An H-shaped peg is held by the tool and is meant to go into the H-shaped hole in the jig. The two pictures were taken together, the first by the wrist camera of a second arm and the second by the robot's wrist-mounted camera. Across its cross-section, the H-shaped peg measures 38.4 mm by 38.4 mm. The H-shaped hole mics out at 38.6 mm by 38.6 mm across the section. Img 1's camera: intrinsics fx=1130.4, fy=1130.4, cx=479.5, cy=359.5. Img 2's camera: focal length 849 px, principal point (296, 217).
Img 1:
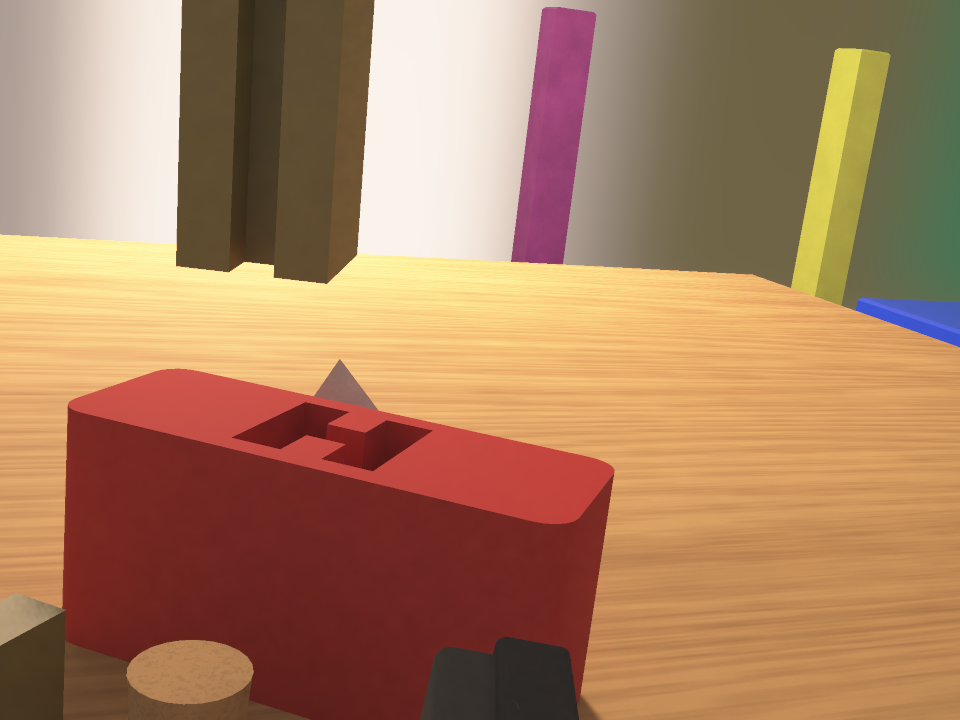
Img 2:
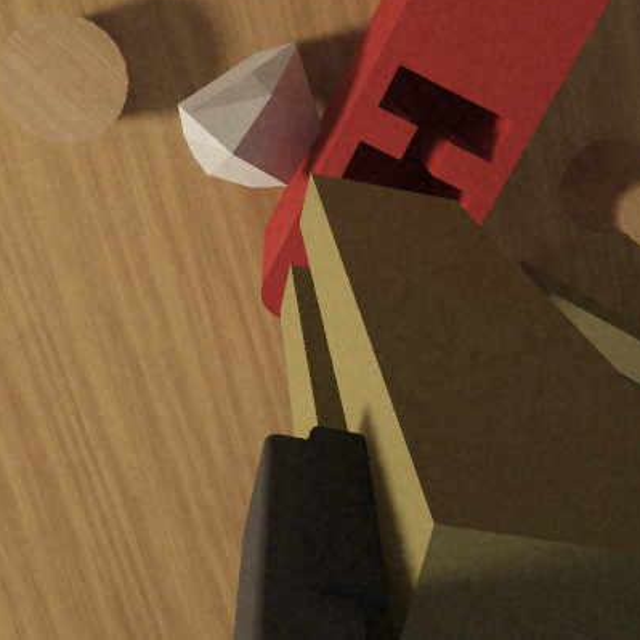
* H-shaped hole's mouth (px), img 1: (336, 433)
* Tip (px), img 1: (271, 260)
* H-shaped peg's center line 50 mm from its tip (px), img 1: (280, 66)
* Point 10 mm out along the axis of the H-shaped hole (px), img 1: (339, 396)
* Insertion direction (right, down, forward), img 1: [-0.11, 0.96, 0.24]
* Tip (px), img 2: (367, 257)
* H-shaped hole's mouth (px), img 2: (425, 151)
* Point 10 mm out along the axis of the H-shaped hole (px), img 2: (431, 158)
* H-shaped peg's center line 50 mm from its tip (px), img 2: (402, 335)
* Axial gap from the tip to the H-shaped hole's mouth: 39.8 mm
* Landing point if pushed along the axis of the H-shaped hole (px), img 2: (353, 218)
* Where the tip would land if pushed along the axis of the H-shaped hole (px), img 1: (261, 403)
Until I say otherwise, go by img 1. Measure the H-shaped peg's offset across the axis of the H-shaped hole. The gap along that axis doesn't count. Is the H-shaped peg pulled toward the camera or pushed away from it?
pushed
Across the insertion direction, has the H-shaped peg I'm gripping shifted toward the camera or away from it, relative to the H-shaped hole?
It has shifted away from the camera.
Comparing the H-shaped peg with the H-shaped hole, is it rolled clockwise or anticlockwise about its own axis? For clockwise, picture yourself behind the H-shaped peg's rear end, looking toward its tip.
Anticlockwise
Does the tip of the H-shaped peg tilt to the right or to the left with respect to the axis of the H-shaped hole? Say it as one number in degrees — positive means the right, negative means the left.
1
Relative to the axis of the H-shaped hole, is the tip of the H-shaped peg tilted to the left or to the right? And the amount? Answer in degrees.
Right, 1 degree
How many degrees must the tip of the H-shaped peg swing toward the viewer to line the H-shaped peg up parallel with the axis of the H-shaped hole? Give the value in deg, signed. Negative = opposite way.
2
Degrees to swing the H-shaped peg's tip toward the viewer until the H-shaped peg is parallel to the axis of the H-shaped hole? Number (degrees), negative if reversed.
2
